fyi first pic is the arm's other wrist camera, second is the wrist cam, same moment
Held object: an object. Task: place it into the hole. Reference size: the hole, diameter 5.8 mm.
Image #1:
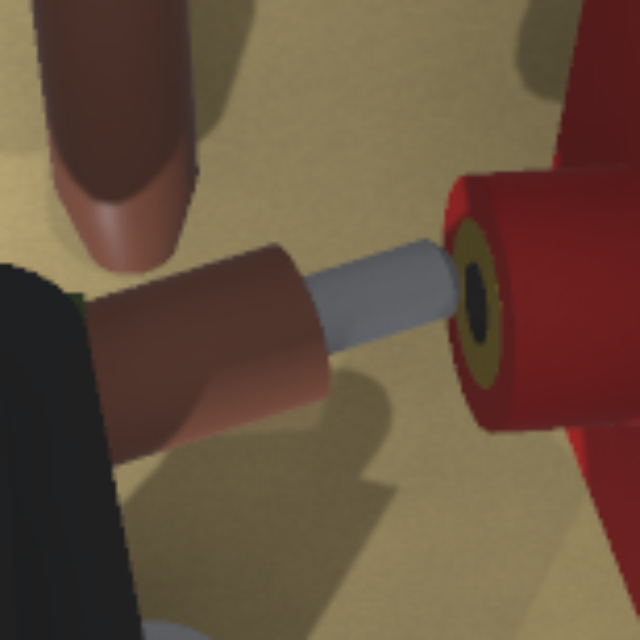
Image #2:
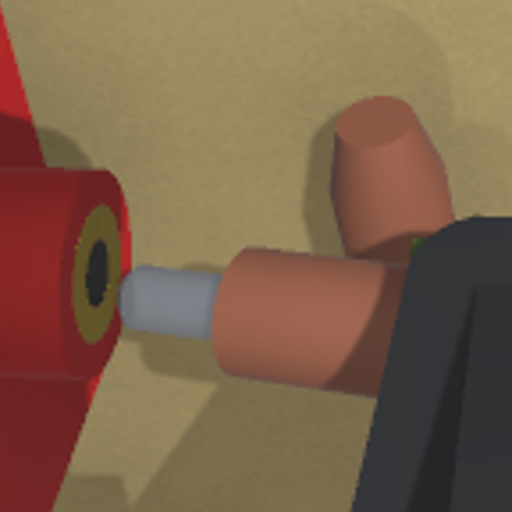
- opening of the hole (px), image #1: [476, 302]
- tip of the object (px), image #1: [448, 274]
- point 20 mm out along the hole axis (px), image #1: [189, 322]
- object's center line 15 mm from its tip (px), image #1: [243, 338]
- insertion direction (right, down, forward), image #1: [1.00, -0.06, 0.03]
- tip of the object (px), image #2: [129, 295]
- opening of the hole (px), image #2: [97, 273]
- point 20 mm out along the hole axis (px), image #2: [329, 281]
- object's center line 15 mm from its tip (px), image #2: [287, 317]
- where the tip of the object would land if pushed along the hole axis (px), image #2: [104, 294]
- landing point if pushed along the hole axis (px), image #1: [480, 271]

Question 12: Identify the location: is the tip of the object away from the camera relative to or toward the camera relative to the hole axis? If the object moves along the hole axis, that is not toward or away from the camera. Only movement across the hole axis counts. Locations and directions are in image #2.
away

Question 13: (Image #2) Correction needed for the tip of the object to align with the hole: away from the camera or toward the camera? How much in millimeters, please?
toward, 2 mm

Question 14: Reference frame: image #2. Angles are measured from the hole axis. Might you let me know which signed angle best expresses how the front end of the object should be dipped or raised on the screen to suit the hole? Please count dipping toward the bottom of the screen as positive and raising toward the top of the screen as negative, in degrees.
+5°

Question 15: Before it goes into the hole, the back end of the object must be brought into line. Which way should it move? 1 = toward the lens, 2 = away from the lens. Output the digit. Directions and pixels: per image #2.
2

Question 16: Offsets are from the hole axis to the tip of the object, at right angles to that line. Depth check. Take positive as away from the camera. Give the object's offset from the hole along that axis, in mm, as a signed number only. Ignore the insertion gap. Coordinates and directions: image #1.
-2

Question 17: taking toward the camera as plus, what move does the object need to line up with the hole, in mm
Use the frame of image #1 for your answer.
-2 mm
